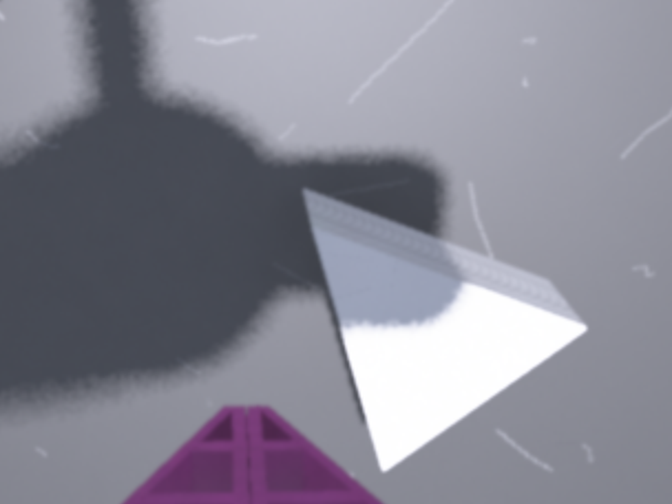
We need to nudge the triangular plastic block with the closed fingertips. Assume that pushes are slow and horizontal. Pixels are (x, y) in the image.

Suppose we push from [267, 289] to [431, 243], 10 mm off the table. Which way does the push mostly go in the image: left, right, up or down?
right

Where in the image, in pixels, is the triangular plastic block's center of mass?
[416, 321]

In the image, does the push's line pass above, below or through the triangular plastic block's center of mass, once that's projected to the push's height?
Above it

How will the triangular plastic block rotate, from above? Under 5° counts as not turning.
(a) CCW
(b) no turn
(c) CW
c
